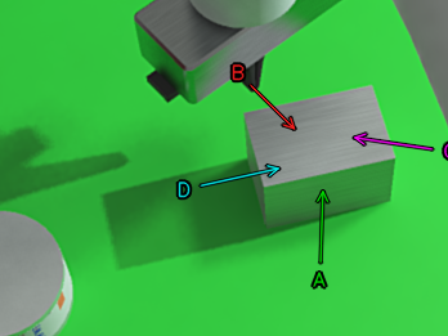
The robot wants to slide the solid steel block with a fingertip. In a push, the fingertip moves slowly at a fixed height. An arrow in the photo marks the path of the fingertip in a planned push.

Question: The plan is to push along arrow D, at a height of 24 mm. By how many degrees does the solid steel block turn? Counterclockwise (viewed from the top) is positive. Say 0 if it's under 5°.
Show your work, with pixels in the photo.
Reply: The push goes from [200, 185] to [278, 168].
In the photo, it goes mostly right.
The center of mass is at [318, 157].
The push's line passes through the center of mass.
Pushing right, through the center of mass, slides it with almost no turn.
Answer: 0
